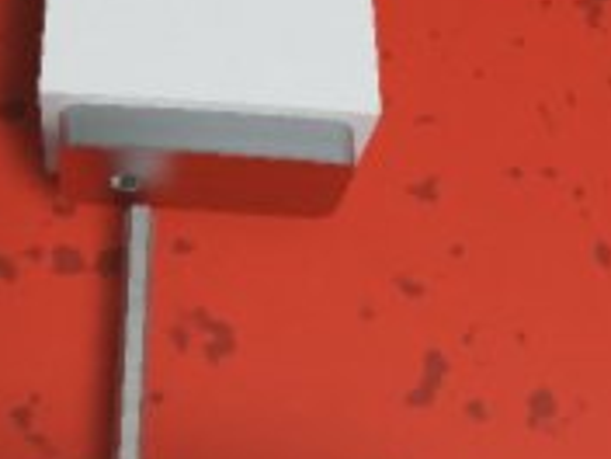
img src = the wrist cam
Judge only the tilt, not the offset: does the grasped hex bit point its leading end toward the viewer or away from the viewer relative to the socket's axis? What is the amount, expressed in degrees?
0 deg
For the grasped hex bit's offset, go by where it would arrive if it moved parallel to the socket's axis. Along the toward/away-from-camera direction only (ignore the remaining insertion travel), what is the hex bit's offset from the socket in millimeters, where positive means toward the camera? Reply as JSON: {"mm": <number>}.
{"mm": -4}
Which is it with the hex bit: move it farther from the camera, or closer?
Move it closer to the camera, 4 mm.
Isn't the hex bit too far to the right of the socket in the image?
Yes
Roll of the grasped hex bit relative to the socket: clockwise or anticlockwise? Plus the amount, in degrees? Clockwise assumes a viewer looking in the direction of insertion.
Hard to tell from this view: probably between 17 deg clockwise and 37 deg anticlockwise. A closer look or another angle would help.
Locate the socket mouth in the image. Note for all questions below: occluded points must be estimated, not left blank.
(128, 182)
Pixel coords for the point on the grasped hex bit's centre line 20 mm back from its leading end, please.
(133, 356)
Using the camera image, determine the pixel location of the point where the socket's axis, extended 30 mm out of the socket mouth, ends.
(116, 410)
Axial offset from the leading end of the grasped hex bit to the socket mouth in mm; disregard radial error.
2 mm
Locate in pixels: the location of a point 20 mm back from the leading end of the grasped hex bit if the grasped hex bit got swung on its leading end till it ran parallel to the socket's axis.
(132, 357)
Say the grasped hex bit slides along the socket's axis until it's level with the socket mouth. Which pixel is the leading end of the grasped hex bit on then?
(140, 196)
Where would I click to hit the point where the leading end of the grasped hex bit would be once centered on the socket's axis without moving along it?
(127, 196)
